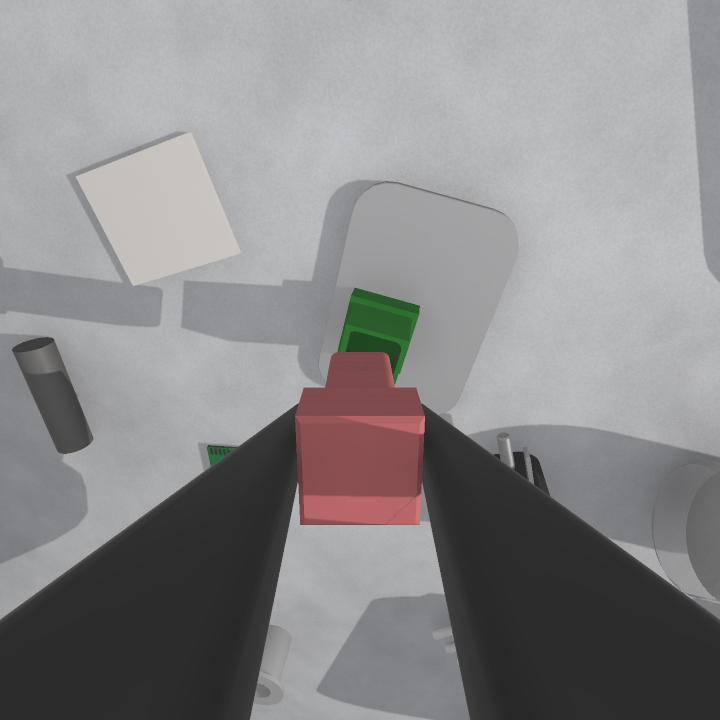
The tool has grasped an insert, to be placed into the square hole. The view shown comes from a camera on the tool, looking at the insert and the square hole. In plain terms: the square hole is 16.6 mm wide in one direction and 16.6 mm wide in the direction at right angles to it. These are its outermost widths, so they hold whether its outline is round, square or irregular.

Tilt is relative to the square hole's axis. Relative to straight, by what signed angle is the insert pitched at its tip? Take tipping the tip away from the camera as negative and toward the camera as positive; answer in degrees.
-10°
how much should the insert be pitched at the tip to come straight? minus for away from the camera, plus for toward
+10°
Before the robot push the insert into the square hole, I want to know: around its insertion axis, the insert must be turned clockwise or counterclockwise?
Clockwise
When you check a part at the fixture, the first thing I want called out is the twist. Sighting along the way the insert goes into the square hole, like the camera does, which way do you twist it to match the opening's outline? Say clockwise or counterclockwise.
clockwise
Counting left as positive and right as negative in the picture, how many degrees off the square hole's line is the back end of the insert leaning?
-6°
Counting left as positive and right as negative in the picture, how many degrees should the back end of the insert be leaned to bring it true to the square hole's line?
6°
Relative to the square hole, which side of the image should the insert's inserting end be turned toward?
Right
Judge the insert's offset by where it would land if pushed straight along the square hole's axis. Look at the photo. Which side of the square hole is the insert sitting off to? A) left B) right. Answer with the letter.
A
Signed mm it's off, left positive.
1.2 mm
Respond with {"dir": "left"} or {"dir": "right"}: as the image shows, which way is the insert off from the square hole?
{"dir": "left"}
